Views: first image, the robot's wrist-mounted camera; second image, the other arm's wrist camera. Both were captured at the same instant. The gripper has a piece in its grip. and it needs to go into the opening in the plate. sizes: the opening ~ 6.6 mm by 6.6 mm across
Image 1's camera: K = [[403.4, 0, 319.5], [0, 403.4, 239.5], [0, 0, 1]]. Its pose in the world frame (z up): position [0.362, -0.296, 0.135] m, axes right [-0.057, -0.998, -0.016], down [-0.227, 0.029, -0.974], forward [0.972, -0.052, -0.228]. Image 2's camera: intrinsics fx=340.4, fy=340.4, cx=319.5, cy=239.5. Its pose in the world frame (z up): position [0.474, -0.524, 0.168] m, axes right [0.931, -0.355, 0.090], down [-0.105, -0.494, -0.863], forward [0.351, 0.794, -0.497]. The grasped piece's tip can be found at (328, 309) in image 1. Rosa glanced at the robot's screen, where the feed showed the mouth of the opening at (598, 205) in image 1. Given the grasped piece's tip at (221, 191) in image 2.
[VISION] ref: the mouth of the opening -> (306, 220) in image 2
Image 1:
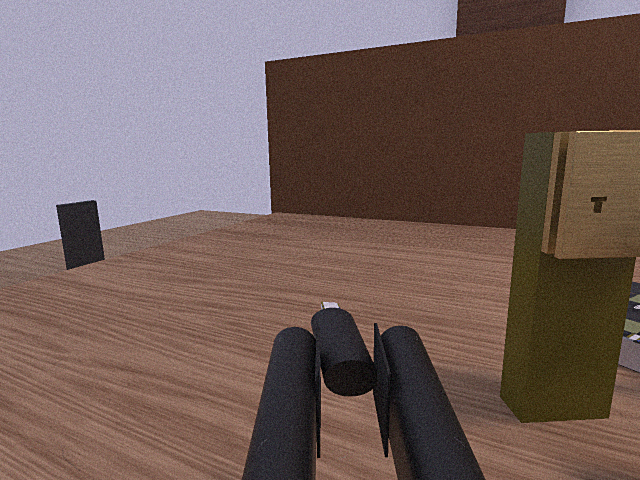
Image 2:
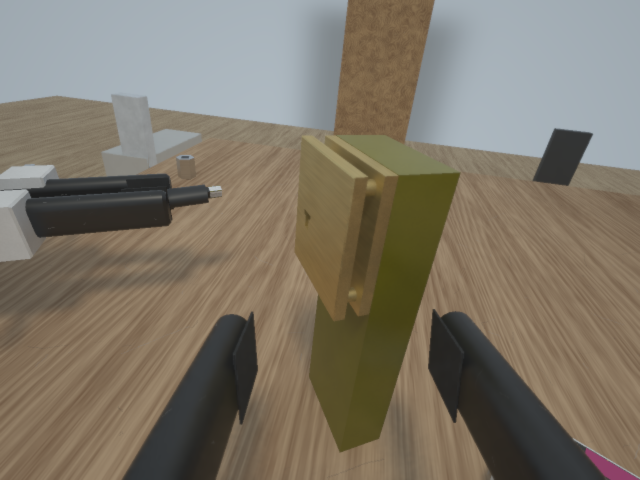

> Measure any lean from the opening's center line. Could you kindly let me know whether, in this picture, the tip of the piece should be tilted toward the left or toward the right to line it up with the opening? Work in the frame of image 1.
The tip should be tilted toward the right.
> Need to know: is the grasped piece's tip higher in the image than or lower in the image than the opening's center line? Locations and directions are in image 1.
lower
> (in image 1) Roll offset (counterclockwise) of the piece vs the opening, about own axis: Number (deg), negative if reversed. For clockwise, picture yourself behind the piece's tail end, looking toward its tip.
-9
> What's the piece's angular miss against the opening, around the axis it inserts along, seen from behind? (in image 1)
9 degrees clockwise
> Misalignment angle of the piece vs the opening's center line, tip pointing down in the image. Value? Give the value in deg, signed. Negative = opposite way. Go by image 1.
-3
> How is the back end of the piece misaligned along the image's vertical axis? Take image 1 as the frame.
Tilted down
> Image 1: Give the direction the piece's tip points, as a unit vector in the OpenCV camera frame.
[-0.13, -0.28, 0.95]
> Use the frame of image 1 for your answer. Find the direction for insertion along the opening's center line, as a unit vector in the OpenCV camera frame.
[-0.06, -0.23, 0.97]
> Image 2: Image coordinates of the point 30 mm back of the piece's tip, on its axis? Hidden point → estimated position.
(172, 198)
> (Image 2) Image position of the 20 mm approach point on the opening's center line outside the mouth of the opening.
(254, 225)
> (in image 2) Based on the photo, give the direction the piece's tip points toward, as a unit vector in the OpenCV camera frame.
[0.91, -0.19, 0.38]
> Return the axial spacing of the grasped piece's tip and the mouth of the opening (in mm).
19.8 mm
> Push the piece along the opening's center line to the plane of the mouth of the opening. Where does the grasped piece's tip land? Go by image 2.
(251, 190)
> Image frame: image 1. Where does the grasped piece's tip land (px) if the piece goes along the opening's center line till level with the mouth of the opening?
(324, 290)
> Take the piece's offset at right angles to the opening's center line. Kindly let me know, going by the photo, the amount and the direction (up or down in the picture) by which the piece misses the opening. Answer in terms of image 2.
Up, 16.4 mm
